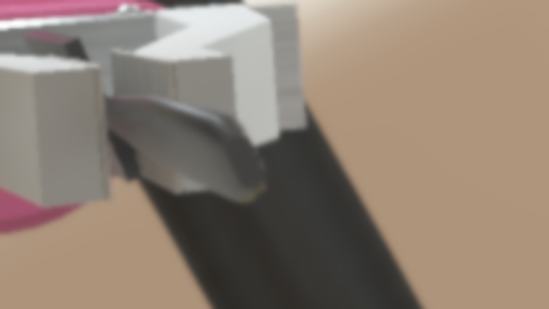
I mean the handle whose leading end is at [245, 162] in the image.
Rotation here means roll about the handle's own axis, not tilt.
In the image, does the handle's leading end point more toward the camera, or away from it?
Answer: Toward

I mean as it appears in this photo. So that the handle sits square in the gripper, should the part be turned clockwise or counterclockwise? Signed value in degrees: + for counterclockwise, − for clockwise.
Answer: -21

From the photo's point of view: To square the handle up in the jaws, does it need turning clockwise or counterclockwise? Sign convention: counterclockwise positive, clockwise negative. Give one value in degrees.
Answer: -21
